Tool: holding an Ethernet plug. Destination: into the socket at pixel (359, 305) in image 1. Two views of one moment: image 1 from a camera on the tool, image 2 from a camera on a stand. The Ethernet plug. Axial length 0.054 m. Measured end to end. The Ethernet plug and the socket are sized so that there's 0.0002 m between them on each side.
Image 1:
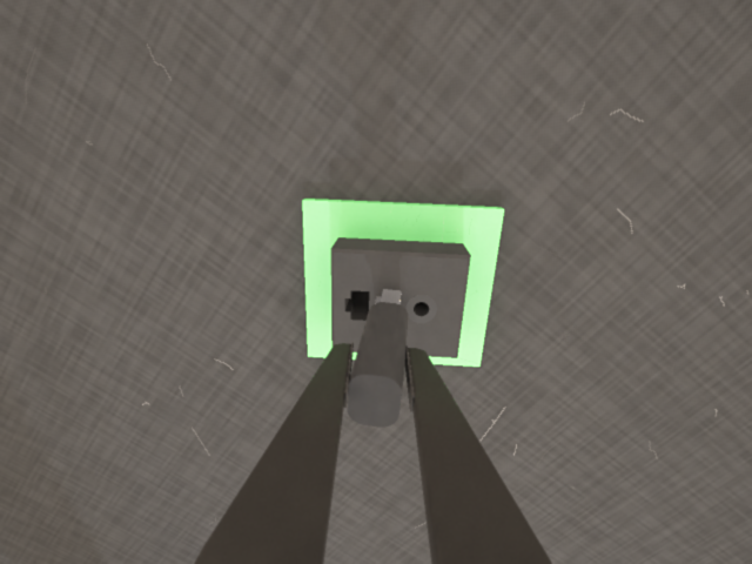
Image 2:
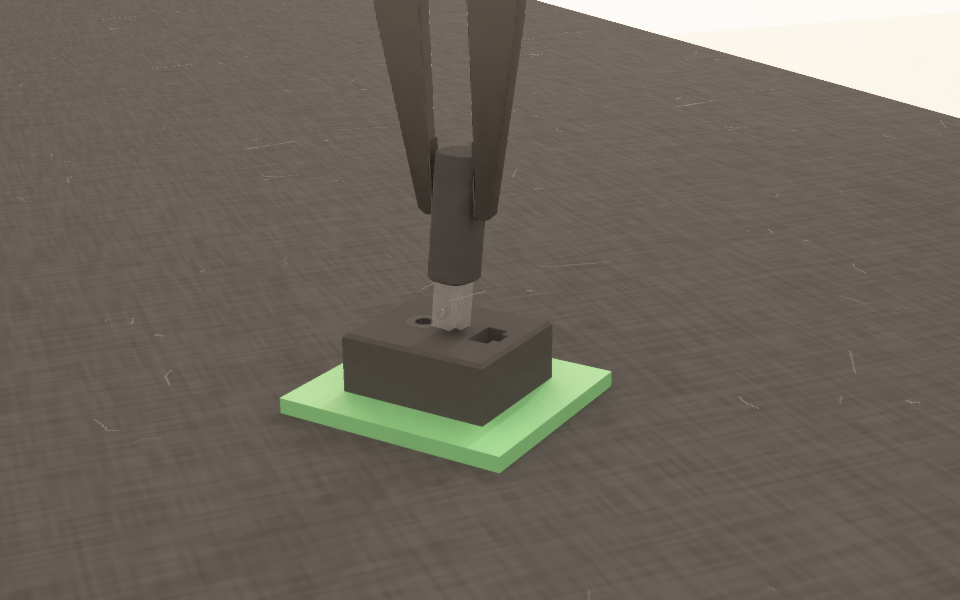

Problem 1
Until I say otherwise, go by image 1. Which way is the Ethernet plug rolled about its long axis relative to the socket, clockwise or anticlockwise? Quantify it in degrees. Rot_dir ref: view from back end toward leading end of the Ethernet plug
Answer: clockwise, 2.2°

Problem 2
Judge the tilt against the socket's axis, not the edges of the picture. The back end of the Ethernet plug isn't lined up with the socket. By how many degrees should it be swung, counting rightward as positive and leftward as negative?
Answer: +2.7°

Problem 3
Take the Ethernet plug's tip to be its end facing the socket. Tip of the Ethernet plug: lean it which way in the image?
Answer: Left

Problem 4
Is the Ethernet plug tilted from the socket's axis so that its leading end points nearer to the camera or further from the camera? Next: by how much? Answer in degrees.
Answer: nearer, 3.9°

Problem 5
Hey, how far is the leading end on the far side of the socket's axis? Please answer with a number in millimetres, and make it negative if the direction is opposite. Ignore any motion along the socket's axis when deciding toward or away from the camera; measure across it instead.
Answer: -3.7

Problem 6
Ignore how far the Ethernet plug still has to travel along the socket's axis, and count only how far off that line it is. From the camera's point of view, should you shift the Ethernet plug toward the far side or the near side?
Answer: The far side

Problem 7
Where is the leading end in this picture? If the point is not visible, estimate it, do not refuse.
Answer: (391, 303)

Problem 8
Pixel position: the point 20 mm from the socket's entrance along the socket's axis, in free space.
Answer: (353, 329)

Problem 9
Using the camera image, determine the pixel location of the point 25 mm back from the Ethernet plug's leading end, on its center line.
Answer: (384, 338)

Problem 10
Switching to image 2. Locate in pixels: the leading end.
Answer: (450, 324)

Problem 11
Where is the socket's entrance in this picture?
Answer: (487, 335)

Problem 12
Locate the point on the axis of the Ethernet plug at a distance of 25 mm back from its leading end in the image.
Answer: (456, 246)

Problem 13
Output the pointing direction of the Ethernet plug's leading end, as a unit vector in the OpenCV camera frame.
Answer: [-0.07, 0.95, 0.32]

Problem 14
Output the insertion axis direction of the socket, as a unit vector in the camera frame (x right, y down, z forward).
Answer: [0.01, 0.94, 0.34]

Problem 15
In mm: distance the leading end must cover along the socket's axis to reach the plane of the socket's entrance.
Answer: 2.1 mm

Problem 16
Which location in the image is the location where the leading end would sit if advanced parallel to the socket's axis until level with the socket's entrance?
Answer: (451, 330)

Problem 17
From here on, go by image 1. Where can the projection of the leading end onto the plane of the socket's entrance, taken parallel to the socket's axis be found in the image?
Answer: (391, 301)

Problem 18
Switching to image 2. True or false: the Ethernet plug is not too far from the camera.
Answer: False

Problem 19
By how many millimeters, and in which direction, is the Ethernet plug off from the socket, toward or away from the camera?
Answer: 4.2 mm away from the camera
